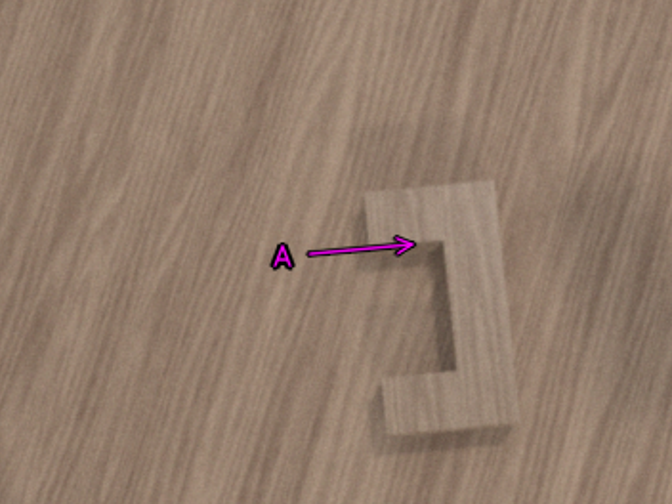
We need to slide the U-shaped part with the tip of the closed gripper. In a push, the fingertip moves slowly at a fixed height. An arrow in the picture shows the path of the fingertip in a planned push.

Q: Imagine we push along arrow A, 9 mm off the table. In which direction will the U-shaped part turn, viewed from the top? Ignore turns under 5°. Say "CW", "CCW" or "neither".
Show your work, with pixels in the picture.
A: The push goes from [309, 254] to [412, 244].
In the picture, it goes mostly right.
The center of mass is at [452, 308].
The push's line passes above the center of mass.
Pushing right, above the center of mass, turns it clockwise.
Answer: CW
